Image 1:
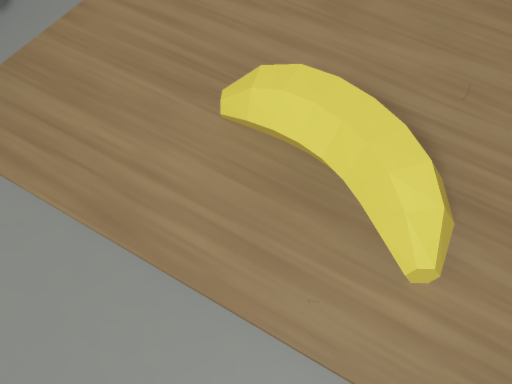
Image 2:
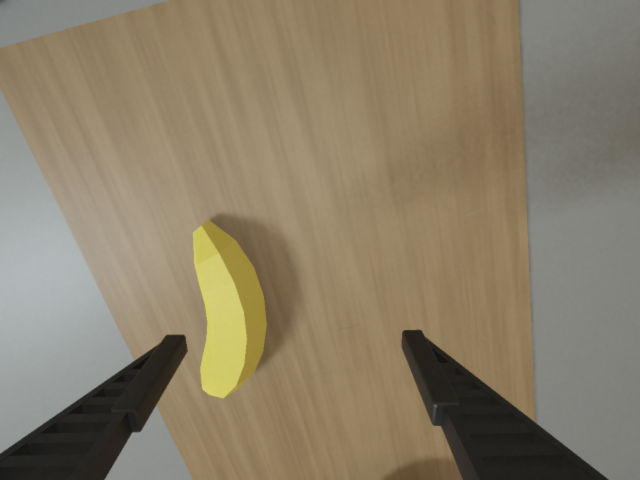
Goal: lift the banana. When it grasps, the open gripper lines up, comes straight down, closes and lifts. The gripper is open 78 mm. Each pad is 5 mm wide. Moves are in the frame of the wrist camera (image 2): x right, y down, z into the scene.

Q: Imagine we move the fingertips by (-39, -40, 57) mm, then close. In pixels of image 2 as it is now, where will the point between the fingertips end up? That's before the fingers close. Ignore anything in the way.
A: (229, 233)

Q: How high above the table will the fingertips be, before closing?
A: 17 mm

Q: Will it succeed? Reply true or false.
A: false

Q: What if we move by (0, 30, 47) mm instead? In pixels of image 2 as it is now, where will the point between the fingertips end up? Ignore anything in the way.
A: (301, 370)

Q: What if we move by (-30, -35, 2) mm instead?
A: (214, 245)

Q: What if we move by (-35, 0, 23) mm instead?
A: (217, 324)
